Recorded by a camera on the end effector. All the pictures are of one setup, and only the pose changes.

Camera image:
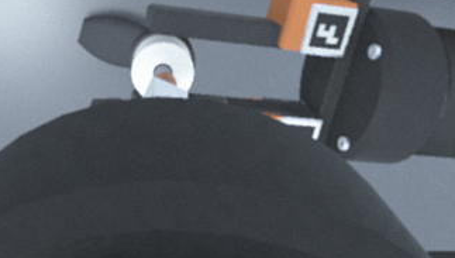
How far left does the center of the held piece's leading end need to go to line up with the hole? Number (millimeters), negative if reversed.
0.0
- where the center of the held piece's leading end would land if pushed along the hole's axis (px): (162, 72)

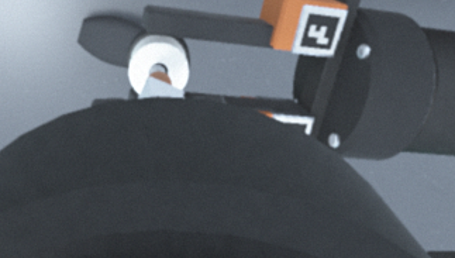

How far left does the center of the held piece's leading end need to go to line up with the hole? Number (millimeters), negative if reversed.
-0.7
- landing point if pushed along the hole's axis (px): (156, 67)

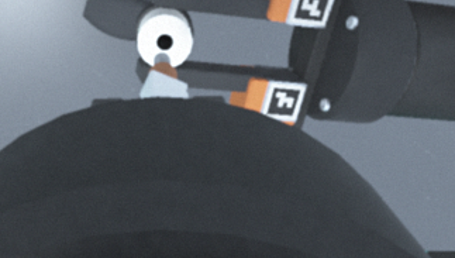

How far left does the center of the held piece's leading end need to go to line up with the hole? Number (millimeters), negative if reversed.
-1.5
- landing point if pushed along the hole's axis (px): (160, 38)

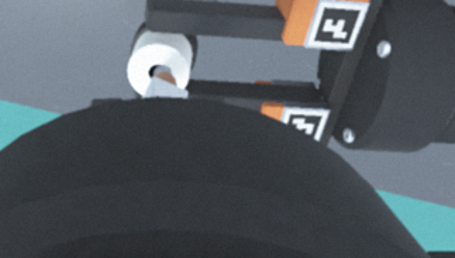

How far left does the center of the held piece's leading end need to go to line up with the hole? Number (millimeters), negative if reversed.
1.5
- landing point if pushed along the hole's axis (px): (163, 72)

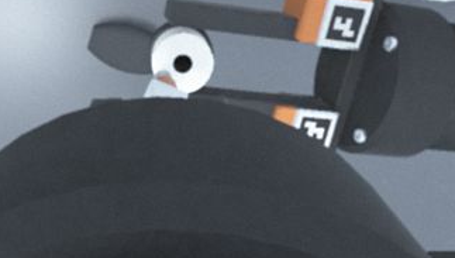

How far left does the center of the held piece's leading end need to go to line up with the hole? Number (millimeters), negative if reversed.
-6.5
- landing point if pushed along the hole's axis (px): (162, 74)

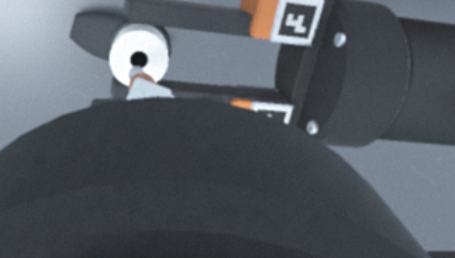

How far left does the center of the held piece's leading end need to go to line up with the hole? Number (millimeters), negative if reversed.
-0.6
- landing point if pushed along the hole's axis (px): (137, 64)

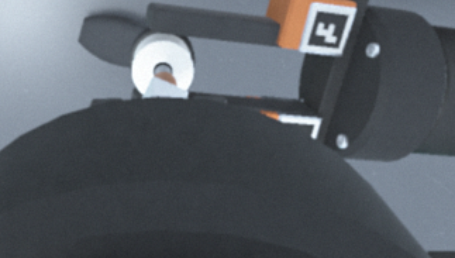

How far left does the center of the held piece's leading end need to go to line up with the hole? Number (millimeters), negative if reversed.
0.0
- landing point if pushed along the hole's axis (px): (162, 71)

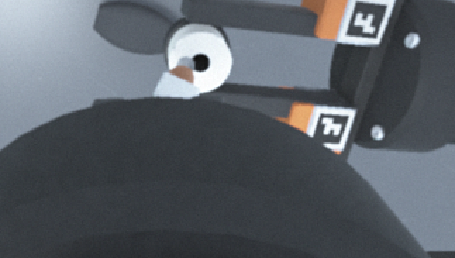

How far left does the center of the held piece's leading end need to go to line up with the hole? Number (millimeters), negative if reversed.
-4.6
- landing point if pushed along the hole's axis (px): (185, 63)
